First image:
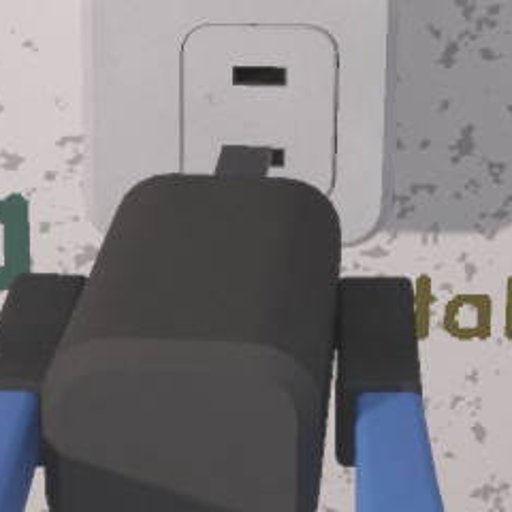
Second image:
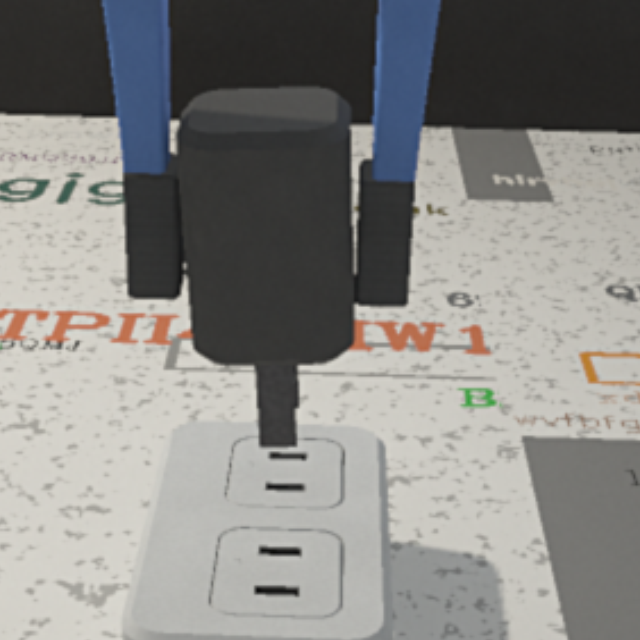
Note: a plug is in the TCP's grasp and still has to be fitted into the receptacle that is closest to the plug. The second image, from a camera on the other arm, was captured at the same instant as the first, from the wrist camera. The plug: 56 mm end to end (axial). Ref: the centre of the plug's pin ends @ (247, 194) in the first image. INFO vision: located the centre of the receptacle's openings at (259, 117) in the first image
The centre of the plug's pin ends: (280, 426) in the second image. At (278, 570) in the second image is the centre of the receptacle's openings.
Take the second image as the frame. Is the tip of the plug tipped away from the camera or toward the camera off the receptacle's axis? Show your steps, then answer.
Tip at (280, 426)
50 mm back along its center line: (265, 148)
If it were straight, that would be at (285, 142)
The difference has a component of 5.4 px toward the camera
At about 1.89 px/mm, that's 5.4 / 1.89 = 2.9 mm
Its back end leans asin(2.9 / 50) = 3° that way, so its tip points away from the camera
Answer: Away
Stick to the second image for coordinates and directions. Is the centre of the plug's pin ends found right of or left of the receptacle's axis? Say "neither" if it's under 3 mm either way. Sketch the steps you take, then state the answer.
Tip at (280, 426), receptacle at (278, 570)
Gap along the axis ≈ 28.7 mm
Pushed straight in, it lands at (277, 570)
Its miss has a component of 0.9 px left
Scale that way ≈ 5.63 px/mm
Offset = 0.9 / 5.63 = 0.2 mm
Answer: neither
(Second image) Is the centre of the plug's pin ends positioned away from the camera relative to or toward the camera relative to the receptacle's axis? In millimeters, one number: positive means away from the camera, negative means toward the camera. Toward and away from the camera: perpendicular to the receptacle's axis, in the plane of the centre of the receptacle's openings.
0.0
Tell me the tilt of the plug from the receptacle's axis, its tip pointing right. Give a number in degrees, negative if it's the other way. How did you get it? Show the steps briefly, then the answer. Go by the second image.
Tip at (280, 426)
50 mm back along its center line: (265, 148)
If it were straight, that would be at (285, 142)
The difference has a component of 19.8 px left
At about 6.45 px/mm, that's 19.8 / 6.45 = 3.1 mm
Its back end leans asin(3.1 / 50) = 4° that way, so its tip points right
Answer: 4
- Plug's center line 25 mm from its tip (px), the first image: (221, 294)
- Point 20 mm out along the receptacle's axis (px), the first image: (252, 168)
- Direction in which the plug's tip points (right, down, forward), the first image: [0.00, -0.29, 0.96]
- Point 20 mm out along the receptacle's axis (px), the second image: (280, 472)
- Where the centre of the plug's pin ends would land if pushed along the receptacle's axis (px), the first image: (258, 117)
